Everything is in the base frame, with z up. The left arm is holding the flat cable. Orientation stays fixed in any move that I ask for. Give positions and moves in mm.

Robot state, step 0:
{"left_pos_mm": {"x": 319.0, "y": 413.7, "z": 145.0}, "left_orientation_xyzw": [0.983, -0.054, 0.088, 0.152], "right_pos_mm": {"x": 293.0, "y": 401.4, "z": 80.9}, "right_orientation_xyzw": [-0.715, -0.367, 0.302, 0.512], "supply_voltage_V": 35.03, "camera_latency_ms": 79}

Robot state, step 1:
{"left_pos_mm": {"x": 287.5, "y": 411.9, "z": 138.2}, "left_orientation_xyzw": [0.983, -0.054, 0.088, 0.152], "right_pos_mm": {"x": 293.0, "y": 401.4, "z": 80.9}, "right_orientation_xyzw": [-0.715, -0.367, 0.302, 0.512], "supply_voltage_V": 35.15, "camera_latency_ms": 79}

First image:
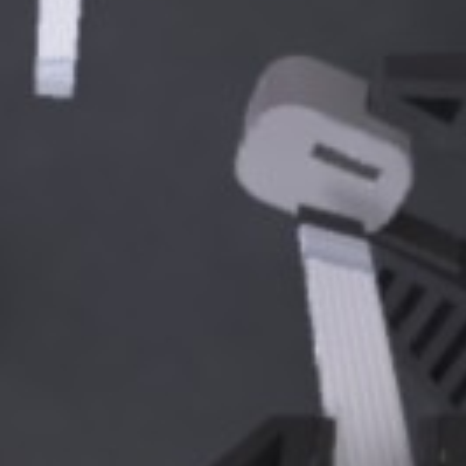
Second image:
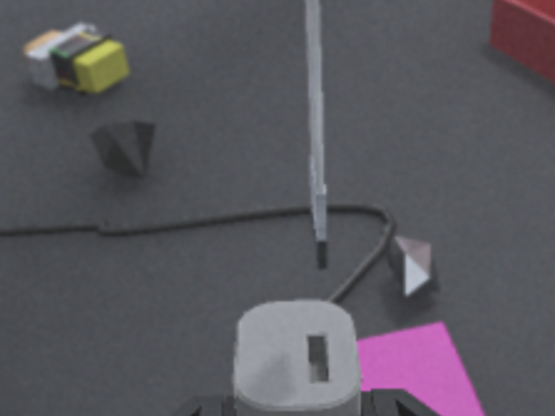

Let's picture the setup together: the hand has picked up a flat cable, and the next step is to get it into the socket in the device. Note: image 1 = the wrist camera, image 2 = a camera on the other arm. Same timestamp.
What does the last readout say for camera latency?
79 ms
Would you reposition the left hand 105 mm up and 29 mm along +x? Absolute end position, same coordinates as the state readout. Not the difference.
{"x": 316.5, "y": 411.9, "z": 243.2}
